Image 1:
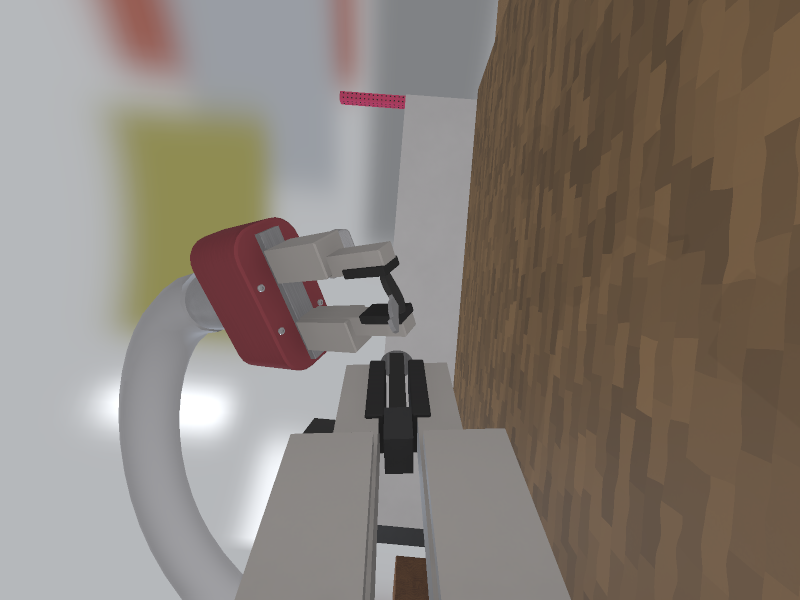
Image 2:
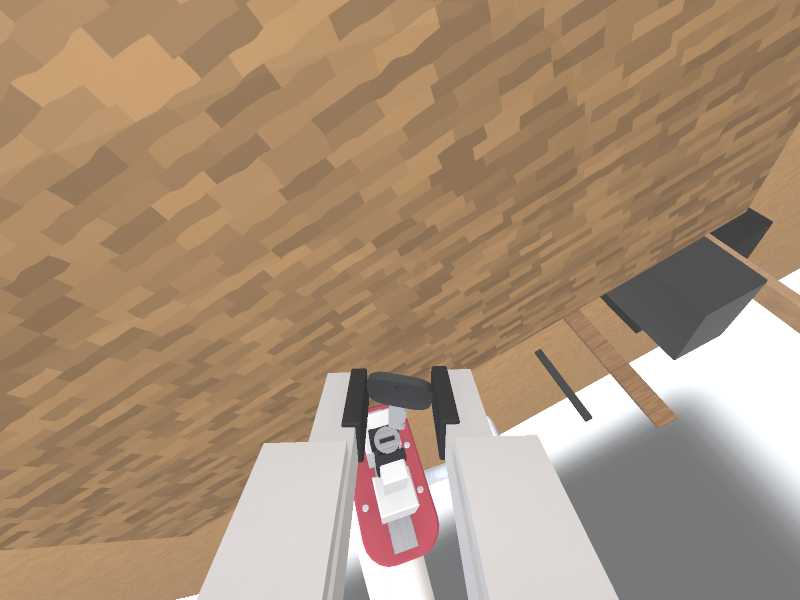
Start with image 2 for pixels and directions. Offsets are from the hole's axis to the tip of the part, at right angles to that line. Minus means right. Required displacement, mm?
5 mm
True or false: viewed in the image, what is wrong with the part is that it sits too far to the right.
True
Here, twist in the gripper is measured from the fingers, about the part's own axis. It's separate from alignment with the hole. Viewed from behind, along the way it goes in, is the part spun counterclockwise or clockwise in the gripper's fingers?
clockwise
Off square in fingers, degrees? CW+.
+12°
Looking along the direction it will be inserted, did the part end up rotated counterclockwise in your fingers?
No
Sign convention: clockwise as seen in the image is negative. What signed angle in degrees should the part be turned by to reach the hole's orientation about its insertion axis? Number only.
27
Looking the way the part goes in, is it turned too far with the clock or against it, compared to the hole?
With it
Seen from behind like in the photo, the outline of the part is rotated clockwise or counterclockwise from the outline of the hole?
clockwise
